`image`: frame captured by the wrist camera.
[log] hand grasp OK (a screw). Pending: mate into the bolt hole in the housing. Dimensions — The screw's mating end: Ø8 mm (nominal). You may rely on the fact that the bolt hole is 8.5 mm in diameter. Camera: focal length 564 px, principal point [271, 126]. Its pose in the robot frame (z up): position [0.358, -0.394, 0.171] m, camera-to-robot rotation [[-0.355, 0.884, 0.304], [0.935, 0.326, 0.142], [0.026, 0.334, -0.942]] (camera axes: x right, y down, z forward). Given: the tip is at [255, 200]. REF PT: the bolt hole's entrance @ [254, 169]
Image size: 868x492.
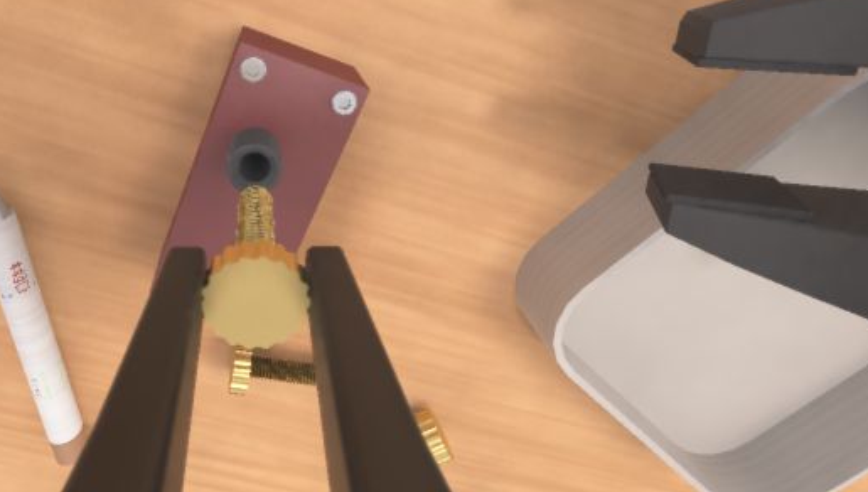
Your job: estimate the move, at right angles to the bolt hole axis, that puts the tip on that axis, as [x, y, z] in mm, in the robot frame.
[-2.7, -1.3, 0.0]

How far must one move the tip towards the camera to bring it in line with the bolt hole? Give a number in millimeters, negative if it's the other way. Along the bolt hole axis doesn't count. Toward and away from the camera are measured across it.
+3.0

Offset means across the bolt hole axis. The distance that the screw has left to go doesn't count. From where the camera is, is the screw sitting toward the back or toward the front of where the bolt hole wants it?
back

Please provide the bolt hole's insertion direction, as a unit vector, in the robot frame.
[0.00, 0.00, -1.00]

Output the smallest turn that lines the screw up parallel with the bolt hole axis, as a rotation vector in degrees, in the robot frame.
[0, 0, 0]

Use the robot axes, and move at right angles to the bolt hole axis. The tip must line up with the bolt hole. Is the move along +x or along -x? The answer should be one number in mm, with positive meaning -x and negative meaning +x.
+2.7

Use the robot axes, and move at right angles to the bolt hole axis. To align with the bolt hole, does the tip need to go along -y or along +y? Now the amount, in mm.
-y, 1.3 mm
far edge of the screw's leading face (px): [255, 214]
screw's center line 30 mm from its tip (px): [255, 272]
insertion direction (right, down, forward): [-0.03, -0.33, 0.94]
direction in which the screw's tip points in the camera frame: [-0.03, -0.33, 0.94]
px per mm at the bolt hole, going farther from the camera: 3.6
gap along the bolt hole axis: 11.0 mm
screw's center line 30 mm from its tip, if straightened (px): [255, 272]
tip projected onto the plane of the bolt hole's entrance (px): [255, 180]
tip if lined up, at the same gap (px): [254, 188]
